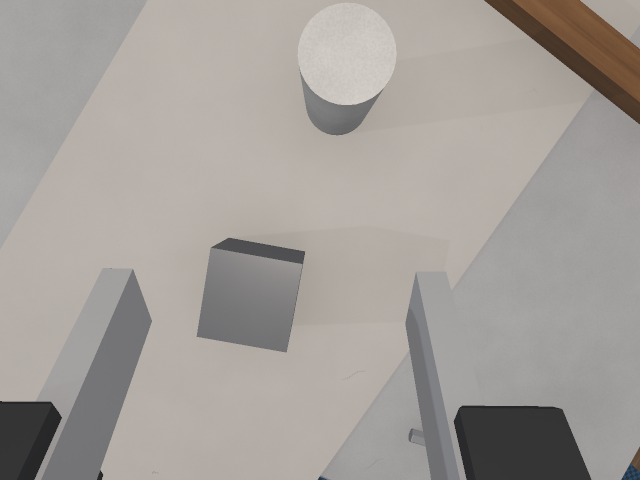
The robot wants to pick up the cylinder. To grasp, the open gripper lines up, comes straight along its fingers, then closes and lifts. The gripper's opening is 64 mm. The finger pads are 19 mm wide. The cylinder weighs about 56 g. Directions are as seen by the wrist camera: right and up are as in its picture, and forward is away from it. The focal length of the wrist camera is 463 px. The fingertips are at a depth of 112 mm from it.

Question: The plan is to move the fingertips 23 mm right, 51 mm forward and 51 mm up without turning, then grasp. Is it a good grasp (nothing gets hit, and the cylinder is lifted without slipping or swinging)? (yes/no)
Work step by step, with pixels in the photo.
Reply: Open fingertips: [264, 130] and [445, 131]
Their height above the table: 68 mm
Way in: clear.
The fingers overlap it by 3 mm from their tips.
They only catch its edge, so the first finger pushes it aside.
Answer: no
